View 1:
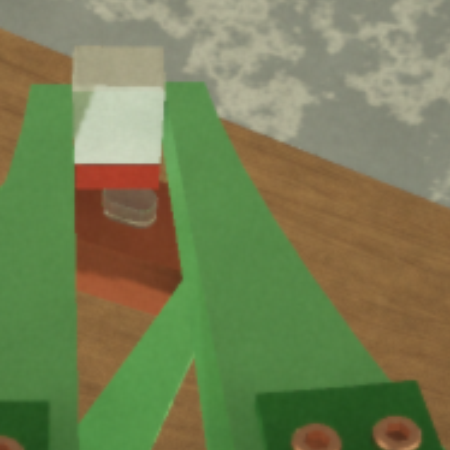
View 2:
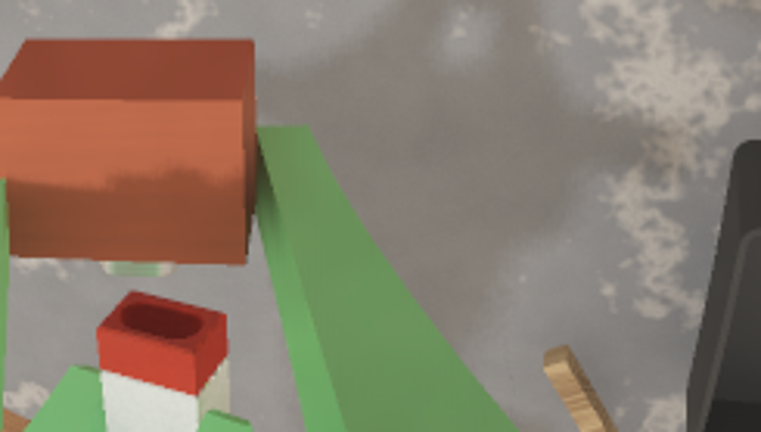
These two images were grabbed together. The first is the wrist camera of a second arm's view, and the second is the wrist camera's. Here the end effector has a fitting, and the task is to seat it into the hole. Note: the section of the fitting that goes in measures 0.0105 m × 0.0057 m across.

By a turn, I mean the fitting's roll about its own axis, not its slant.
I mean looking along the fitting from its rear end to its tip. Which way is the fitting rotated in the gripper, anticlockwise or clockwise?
clockwise
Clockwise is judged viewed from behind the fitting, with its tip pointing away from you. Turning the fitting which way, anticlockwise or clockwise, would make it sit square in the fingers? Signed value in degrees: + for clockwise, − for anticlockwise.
-13
